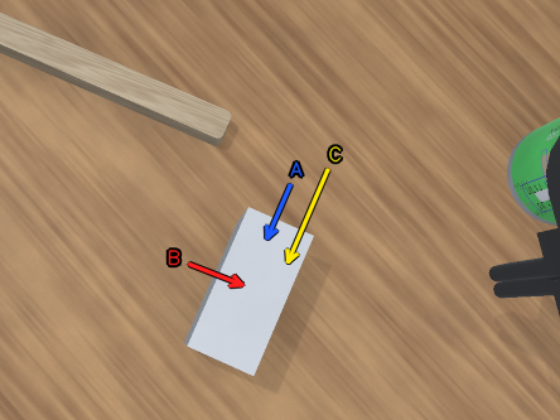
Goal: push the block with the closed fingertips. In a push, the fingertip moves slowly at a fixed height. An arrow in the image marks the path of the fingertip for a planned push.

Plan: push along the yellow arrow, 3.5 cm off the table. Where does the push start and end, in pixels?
From (327, 170) to (288, 261)

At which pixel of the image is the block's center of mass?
(244, 292)

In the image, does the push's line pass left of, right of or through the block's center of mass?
Right of it

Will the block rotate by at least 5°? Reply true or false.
true
